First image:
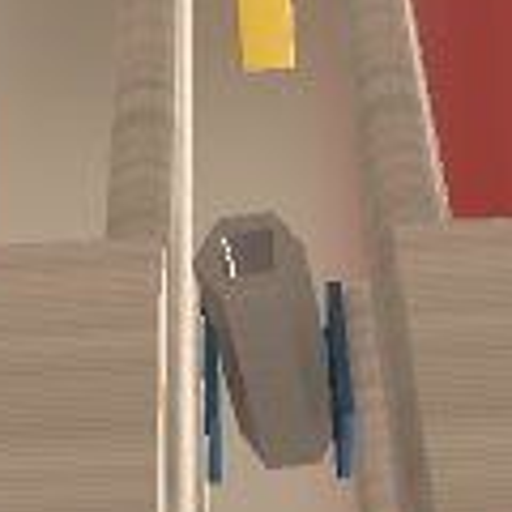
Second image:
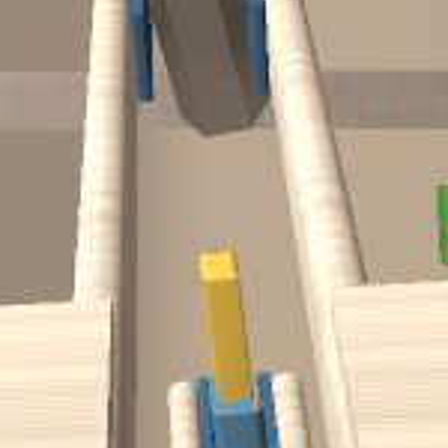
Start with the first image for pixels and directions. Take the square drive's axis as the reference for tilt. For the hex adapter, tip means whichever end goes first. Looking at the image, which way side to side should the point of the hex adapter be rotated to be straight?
Right
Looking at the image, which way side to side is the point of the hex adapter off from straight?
Left
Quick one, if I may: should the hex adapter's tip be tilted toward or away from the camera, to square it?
Toward
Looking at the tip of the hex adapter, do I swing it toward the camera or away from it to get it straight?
Toward
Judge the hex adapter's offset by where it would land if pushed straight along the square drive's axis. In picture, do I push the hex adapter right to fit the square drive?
Yes
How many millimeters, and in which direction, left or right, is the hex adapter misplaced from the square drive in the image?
4 mm, left
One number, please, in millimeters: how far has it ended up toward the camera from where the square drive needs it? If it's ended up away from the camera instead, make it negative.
+2 mm
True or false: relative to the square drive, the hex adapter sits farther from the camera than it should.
False
